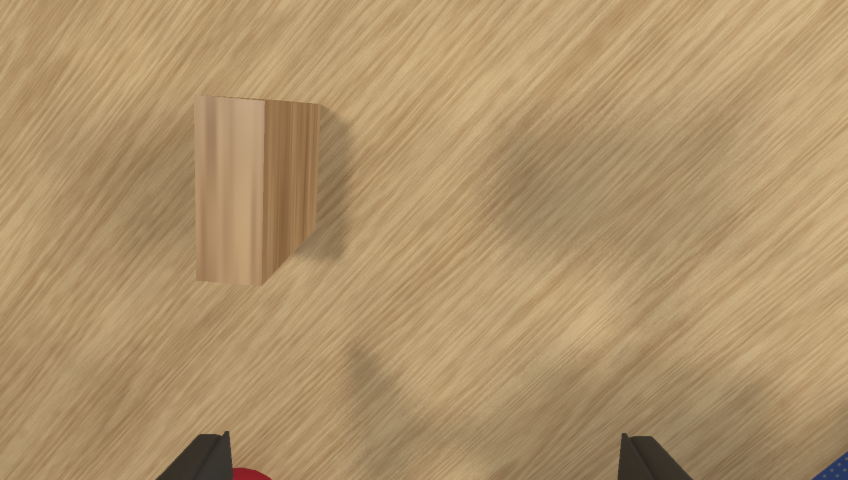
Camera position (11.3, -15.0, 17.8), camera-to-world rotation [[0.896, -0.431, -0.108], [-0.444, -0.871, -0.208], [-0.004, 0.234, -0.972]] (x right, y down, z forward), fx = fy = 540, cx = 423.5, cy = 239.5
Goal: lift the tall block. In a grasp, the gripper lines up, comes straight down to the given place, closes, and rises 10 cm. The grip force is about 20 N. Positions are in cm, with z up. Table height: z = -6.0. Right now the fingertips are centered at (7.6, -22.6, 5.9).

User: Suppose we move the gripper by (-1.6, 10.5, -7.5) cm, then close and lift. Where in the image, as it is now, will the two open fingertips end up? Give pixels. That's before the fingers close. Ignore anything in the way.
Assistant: (110, 101) and (388, 102)

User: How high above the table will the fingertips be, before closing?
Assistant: 4.4 cm

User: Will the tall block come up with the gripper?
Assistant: Yes.
